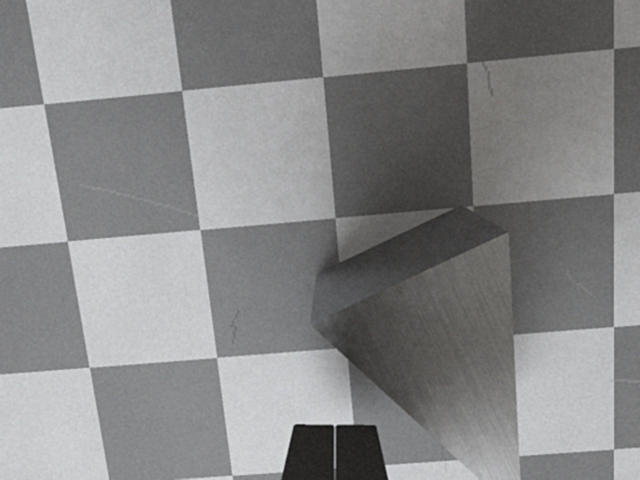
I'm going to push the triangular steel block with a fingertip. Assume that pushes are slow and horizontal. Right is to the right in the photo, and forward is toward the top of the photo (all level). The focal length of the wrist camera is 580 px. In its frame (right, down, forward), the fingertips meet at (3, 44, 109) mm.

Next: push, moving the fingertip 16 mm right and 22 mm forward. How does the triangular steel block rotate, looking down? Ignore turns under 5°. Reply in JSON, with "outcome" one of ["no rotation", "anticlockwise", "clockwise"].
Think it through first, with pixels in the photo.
The push goes from (334, 474) to (421, 364).
In the photo, it goes mostly up.
The center of mass is at (430, 328). Projected to the push's height, it's at (438, 344).
The push's line passes through the center of mass.
Pushing up, through the center of mass, slides it with almost no turn.
Answer: {"outcome": "no rotation"}
